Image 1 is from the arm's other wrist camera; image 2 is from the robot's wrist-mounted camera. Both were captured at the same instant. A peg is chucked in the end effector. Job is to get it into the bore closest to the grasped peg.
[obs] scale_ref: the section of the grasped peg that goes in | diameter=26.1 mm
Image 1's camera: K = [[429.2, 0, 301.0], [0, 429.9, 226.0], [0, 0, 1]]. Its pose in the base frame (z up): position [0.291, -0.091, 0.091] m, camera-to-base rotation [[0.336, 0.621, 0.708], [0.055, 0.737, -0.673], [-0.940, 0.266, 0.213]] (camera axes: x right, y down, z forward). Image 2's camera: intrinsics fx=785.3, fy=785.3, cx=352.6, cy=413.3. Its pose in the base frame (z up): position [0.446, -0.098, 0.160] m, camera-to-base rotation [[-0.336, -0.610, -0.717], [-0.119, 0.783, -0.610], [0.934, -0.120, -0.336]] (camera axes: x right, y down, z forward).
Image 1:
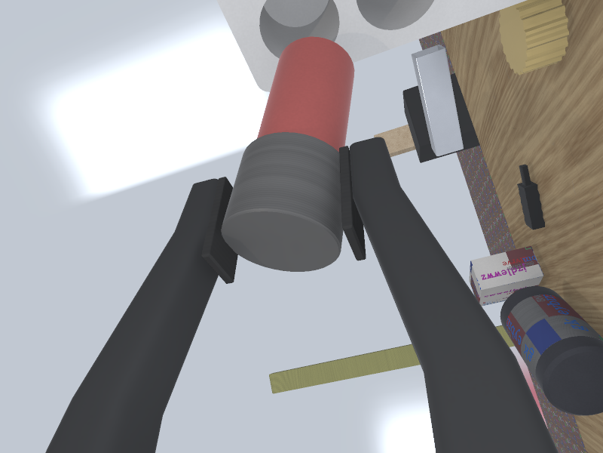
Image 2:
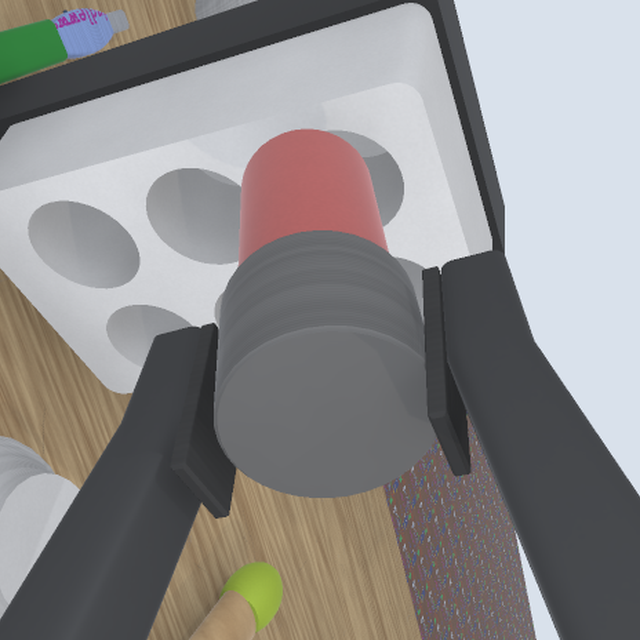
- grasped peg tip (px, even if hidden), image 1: (316,67)
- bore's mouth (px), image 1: (299,25)
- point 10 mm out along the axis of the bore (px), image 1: (301,38)
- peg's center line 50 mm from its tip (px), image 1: (293,183)
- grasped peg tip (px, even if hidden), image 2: (306,189)
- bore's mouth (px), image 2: (341,187)
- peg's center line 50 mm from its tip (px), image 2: (321,334)
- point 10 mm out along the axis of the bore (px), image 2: (335,215)
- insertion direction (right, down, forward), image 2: [0.12, -0.78, 0.61]
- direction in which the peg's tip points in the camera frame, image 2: [-0.09, -0.66, 0.74]
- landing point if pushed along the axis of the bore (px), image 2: (316,150)
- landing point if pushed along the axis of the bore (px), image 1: (313,49)
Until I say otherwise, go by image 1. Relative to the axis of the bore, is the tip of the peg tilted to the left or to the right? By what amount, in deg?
right, 13°
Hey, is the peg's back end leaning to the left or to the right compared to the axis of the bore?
left
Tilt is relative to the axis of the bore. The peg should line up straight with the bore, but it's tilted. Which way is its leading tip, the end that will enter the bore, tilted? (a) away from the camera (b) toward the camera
b
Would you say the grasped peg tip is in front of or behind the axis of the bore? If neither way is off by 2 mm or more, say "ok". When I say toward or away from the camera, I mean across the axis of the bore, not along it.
behind
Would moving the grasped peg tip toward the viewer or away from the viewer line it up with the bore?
toward
